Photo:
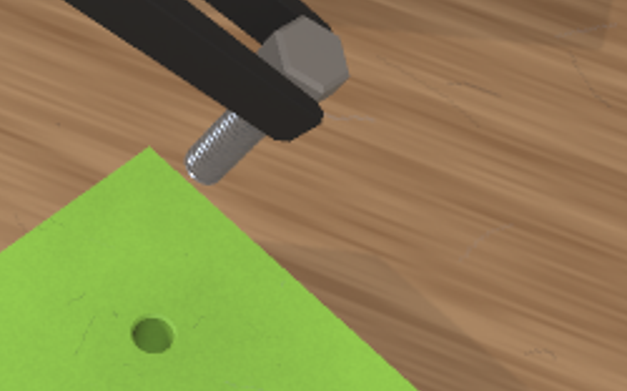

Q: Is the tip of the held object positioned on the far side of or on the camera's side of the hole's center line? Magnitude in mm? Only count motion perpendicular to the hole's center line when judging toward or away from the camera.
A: Camera's side, 1 mm
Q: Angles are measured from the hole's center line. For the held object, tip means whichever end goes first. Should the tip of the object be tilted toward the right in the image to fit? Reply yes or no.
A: yes
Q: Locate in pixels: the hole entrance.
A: (154, 333)
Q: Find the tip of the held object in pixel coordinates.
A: (202, 166)
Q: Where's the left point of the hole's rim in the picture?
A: (134, 328)
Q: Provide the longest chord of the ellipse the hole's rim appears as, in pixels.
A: 41 px
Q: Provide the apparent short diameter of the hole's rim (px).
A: 35 px
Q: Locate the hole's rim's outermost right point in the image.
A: (173, 338)
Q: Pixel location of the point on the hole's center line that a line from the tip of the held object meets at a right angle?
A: (199, 162)
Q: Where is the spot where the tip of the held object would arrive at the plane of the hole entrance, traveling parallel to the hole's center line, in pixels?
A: (156, 336)
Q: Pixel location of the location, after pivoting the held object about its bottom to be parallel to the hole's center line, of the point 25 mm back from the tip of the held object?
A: (238, 36)
